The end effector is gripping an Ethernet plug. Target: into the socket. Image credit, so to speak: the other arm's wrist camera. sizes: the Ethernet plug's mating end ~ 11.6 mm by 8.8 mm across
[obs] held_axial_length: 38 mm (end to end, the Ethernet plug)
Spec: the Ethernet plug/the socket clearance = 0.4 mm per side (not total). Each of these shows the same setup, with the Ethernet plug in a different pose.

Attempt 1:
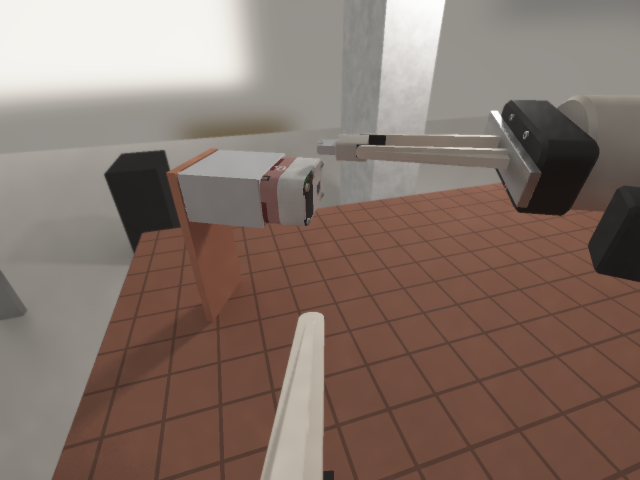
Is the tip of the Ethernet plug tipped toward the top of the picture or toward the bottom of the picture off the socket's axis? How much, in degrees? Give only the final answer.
0°
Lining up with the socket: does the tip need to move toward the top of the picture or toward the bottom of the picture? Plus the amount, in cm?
3.2 cm down
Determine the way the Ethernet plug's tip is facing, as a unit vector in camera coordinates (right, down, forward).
[-0.98, -0.10, 0.18]

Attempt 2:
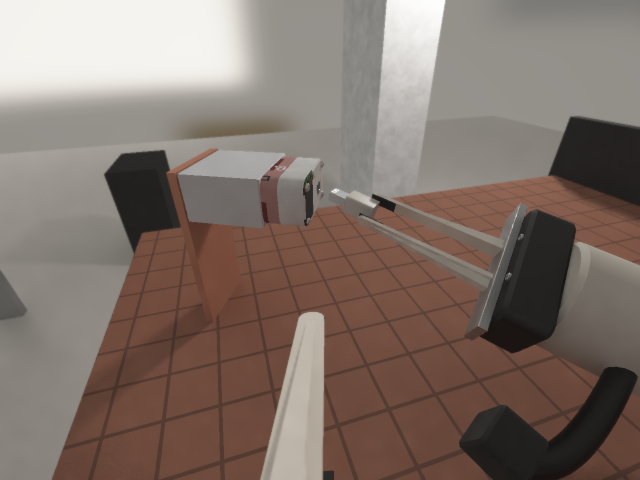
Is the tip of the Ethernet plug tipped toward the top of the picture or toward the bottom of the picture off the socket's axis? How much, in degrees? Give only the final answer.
19° up
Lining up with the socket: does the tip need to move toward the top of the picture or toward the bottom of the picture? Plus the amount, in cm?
0.4 cm up
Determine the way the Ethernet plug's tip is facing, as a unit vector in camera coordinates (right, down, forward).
[-0.86, -0.44, 0.28]

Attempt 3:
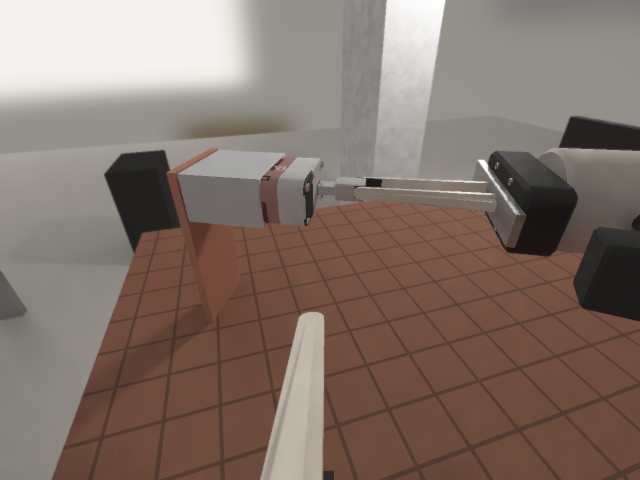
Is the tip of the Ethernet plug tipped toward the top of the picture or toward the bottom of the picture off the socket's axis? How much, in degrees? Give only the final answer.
0°
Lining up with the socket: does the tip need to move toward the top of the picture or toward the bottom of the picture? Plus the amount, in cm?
0.0 cm
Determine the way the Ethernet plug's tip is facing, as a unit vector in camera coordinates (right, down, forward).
[-0.98, -0.10, 0.18]

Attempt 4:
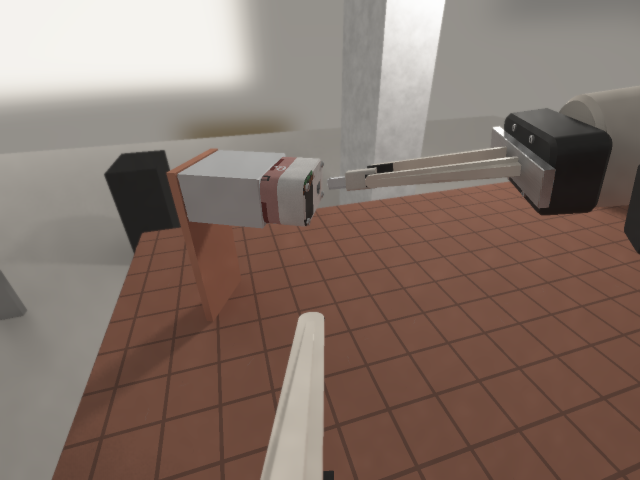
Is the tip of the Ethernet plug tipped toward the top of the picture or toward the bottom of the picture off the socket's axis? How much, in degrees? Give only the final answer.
9° down
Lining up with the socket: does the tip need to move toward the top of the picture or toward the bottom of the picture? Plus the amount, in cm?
0.4 cm down
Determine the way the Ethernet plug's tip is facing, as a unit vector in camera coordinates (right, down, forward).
[-0.96, 0.06, 0.26]

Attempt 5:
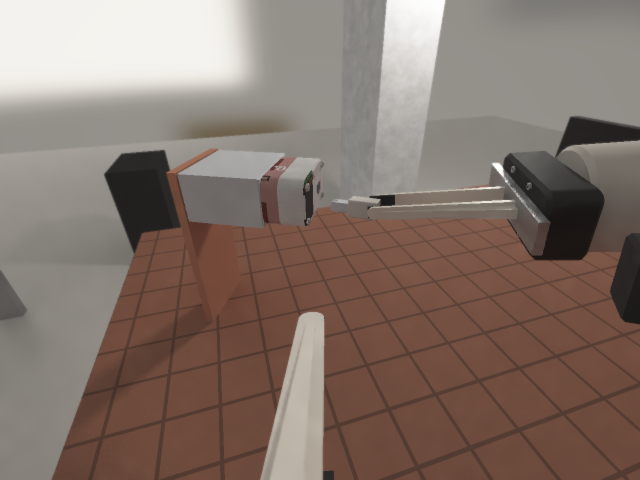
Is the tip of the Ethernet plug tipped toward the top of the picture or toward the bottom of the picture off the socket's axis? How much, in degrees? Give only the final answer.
3° up
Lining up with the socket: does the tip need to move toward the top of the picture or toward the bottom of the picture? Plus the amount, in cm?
1.3 cm up
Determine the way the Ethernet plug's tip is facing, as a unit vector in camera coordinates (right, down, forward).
[-0.95, -0.16, 0.29]

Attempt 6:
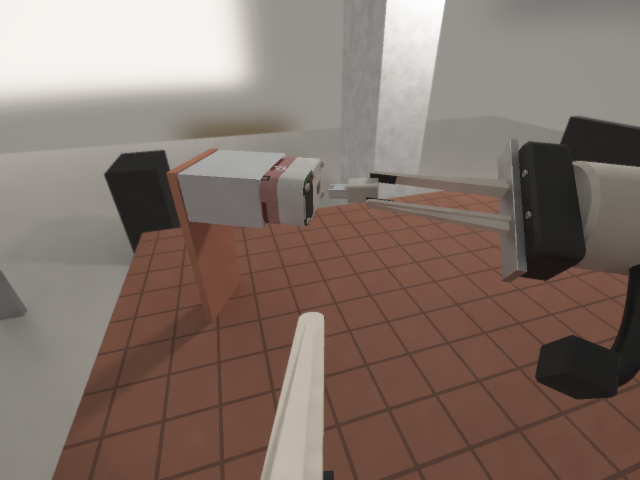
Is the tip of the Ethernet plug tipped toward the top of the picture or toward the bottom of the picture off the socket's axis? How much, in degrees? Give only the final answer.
4° down
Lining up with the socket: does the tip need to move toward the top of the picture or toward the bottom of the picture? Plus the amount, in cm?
0.2 cm up
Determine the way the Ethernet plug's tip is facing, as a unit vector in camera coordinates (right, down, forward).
[-0.98, -0.03, 0.22]

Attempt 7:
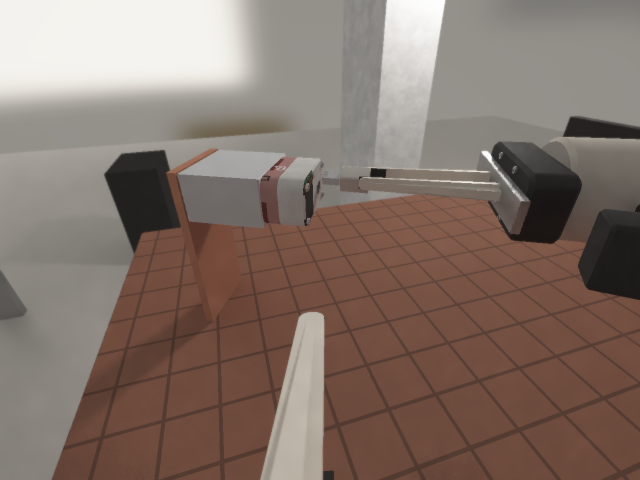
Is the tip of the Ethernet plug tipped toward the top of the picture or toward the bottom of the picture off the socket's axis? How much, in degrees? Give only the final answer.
1° up
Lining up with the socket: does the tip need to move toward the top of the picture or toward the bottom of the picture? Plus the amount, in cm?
0.9 cm down
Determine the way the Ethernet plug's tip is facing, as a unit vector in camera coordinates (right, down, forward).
[-0.98, -0.12, 0.19]

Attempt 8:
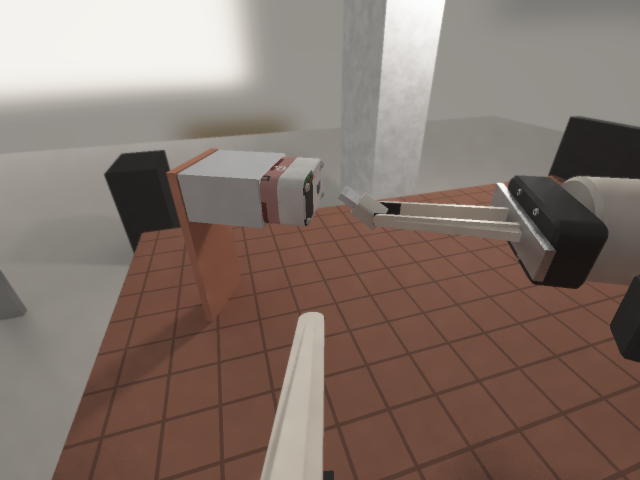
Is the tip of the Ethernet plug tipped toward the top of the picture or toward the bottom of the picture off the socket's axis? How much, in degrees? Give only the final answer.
31° up
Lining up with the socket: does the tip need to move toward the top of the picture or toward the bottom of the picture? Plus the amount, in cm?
0.3 cm up
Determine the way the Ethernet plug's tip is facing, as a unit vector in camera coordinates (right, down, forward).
[-0.81, -0.58, -0.02]
